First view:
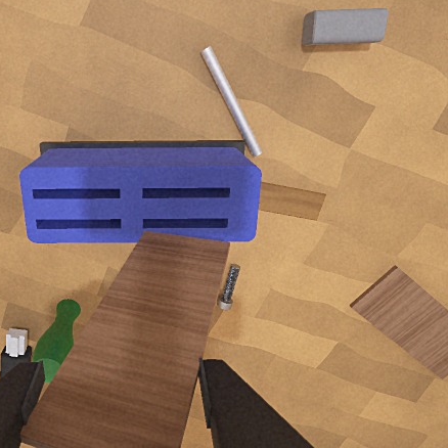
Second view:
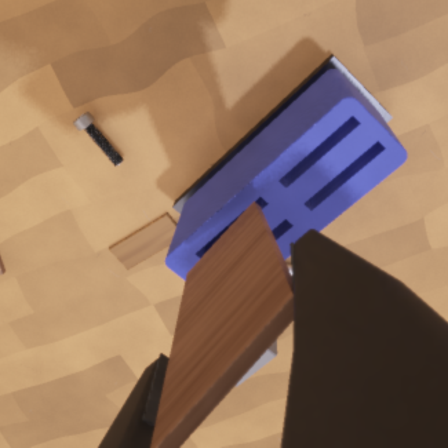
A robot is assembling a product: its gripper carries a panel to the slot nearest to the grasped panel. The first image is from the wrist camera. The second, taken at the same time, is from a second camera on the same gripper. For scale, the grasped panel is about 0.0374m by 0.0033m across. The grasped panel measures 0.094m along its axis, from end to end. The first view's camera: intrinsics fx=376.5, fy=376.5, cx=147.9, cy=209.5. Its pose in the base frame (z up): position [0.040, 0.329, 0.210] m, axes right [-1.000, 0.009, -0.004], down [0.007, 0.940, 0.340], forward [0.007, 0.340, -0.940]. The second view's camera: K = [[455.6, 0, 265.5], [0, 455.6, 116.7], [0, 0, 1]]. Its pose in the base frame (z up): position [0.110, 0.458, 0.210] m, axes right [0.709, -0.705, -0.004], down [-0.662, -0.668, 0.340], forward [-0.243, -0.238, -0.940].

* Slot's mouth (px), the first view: (185, 223)
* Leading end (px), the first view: (186, 239)
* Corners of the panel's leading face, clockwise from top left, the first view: (144, 230), (230, 242), (229, 248), (145, 236)
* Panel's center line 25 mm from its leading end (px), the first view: (170, 275)
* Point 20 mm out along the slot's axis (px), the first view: (189, 241)
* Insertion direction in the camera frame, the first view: [0.00, -0.34, 0.94]
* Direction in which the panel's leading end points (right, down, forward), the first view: [0.32, -0.47, 0.82]
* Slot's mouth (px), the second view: (230, 229)
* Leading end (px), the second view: (223, 239)
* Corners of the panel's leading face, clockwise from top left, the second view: (254, 200), (260, 206), (193, 279), (186, 273)
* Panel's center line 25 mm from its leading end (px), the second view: (224, 259)
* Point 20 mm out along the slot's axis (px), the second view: (226, 260)
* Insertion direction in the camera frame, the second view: [0.00, -0.34, 0.94]
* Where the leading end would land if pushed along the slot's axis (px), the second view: (226, 224)
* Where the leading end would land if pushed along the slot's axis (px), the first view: (184, 229)
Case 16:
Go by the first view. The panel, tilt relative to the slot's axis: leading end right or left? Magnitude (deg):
20° right
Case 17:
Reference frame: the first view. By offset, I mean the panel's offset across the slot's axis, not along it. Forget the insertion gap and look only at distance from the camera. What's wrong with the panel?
Too far from the camera.
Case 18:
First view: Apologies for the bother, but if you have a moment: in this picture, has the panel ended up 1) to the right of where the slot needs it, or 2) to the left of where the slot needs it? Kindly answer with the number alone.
2
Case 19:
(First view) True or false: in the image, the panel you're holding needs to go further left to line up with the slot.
False
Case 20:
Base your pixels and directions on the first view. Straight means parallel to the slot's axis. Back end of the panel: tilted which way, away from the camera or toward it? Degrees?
Away from the camera, 5°
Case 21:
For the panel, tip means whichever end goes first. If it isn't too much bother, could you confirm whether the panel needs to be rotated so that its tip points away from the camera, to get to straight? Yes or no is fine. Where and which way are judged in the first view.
Yes
